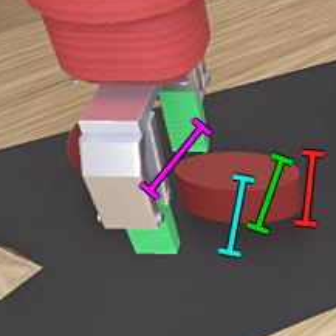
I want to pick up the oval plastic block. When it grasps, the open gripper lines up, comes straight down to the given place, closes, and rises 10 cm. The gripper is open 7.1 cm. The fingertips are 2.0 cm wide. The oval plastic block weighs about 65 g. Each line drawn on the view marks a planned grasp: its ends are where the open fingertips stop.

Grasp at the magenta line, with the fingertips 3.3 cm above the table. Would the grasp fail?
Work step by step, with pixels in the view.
Open fingertips: (149, 190) and (201, 126)
Way in: clear.
Between the pads: nothing. They close 0.5 cm short of it.
Answer: Yes
